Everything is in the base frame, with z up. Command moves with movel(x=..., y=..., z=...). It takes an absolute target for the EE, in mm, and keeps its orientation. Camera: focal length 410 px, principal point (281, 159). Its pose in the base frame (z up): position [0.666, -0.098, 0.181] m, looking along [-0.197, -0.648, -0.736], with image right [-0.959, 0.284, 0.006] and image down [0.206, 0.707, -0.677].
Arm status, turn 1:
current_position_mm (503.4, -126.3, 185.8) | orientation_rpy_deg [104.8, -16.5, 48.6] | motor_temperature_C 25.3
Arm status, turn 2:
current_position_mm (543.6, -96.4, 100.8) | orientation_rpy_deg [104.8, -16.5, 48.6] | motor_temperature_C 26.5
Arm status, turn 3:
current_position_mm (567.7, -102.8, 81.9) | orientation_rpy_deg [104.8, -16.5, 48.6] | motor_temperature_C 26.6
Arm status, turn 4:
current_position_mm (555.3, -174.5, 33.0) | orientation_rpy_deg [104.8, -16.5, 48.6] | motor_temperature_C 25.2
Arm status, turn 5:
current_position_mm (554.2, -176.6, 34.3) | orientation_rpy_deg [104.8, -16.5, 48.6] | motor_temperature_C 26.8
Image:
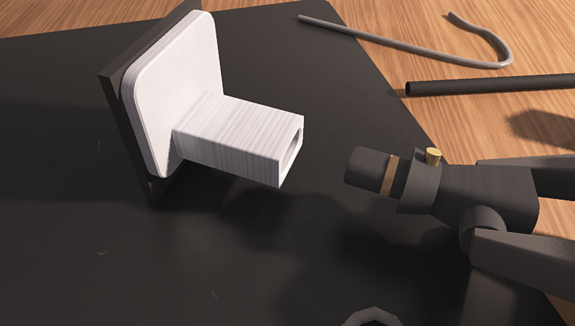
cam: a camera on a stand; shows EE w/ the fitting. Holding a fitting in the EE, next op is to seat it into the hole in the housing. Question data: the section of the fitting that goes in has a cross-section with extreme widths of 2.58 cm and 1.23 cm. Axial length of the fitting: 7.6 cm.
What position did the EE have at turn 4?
(555.3, -174.5, 33.0)
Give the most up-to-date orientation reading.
[104.8, -16.5, 48.6]
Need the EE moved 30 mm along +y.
movel(x=554.2, y=-146.6, z=34.3)
